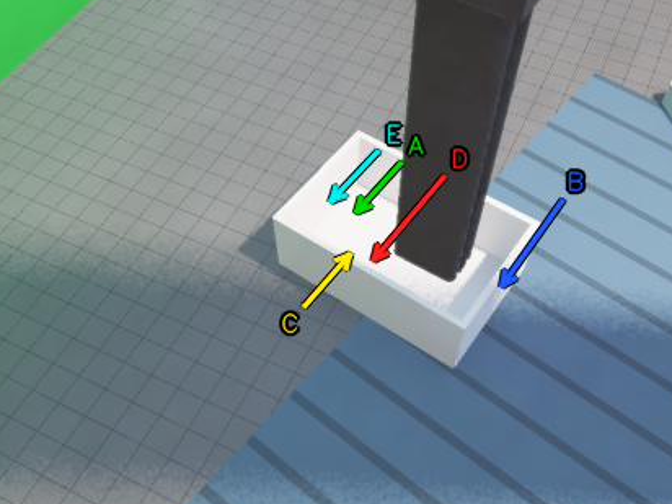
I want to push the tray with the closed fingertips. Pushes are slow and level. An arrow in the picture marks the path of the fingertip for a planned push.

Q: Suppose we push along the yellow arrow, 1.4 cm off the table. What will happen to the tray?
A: It slides, and turns clockwise by about 15° (seen from above).
